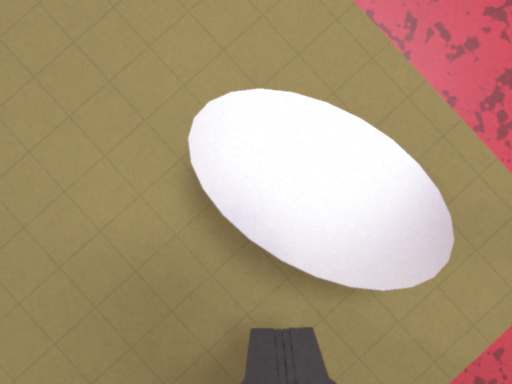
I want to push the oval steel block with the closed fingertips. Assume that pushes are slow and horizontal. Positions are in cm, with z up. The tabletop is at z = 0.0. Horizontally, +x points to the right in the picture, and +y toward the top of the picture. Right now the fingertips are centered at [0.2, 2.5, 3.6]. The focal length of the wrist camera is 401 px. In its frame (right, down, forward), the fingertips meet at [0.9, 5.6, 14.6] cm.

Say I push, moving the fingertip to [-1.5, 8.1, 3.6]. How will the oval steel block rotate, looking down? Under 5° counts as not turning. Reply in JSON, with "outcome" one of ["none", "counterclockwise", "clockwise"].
{"outcome": "clockwise"}
